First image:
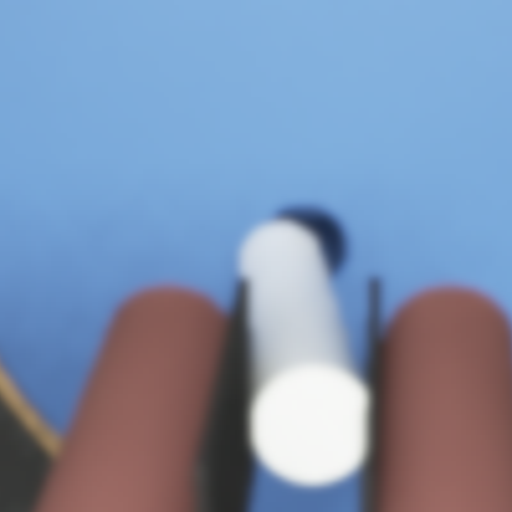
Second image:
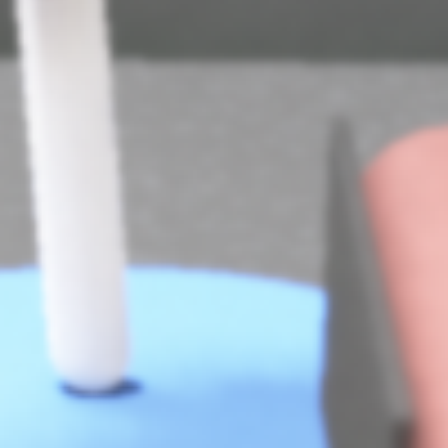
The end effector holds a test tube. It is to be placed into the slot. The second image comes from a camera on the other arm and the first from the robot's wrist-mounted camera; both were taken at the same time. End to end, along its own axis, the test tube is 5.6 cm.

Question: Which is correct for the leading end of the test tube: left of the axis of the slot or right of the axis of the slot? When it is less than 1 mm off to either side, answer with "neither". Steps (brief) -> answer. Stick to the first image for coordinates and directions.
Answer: Tip at [278, 254], slot at [303, 249]
Gap along the axis ≈ 0.3 mm
Pushed straight in, it lands at [278, 254]
Its miss has a component of 24.6 px left
Scale that way ≈ 9.6 px/mm
Offset = 24.6 / 9.6 = 2.6 mm
=> Left

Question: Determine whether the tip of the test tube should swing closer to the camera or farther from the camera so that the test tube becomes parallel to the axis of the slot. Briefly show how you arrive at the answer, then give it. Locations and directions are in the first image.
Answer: If it were straight, the test tube would be seen about 19° from end-on
It's seen about 13° from end-on
Its back end leans 19 - 13 = 6° closer to the camera, so its tip points farther from the camera
=> Closer

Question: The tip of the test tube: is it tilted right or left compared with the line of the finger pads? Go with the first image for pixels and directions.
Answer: Left
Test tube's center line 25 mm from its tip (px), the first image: [291, 315]
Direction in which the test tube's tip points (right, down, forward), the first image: [-0.12, -0.25, 0.96]
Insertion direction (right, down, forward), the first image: [-0.05, -0.35, 0.94]
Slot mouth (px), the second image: [102, 384]
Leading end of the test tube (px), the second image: [95, 389]
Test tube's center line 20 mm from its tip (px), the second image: [78, 198]
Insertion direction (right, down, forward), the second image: [0.03, 0.97, 0.22]
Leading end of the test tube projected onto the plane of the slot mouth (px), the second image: [95, 392]

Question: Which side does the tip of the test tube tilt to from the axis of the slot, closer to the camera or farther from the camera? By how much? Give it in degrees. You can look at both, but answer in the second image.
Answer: 7° closer
